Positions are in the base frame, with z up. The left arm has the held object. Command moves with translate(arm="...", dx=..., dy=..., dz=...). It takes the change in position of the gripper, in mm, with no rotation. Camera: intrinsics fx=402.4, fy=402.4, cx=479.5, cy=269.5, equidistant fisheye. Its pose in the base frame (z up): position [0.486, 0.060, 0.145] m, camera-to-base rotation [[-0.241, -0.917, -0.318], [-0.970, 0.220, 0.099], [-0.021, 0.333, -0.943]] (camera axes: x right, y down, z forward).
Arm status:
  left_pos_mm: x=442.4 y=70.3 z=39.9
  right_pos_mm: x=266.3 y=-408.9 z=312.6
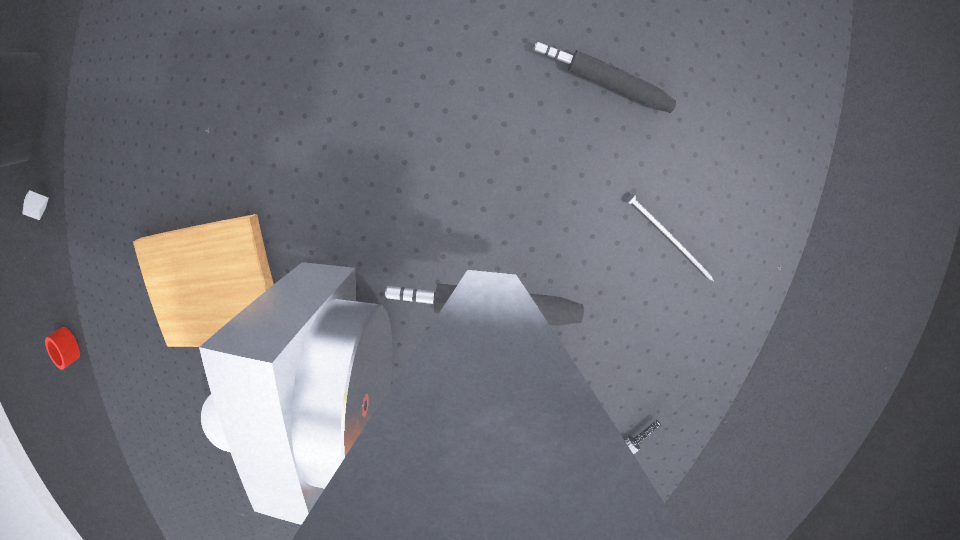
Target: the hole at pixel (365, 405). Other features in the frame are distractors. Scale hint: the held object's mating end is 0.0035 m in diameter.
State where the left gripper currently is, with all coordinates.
x=442.4 y=70.3 z=39.9
